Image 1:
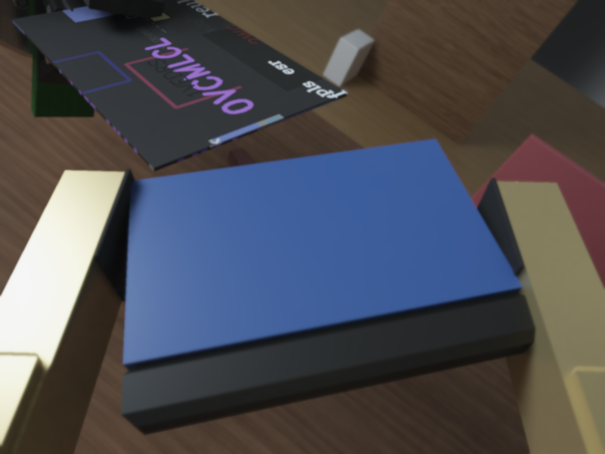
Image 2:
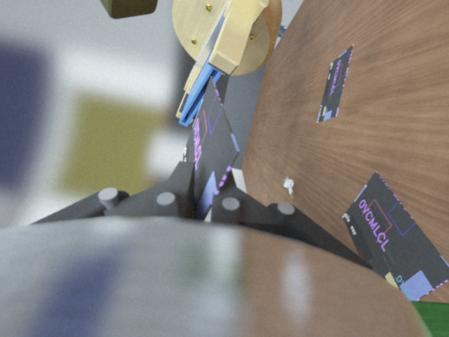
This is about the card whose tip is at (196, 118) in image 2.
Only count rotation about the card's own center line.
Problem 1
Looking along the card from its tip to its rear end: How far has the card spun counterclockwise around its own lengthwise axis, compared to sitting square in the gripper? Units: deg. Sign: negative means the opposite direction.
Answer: 17.4
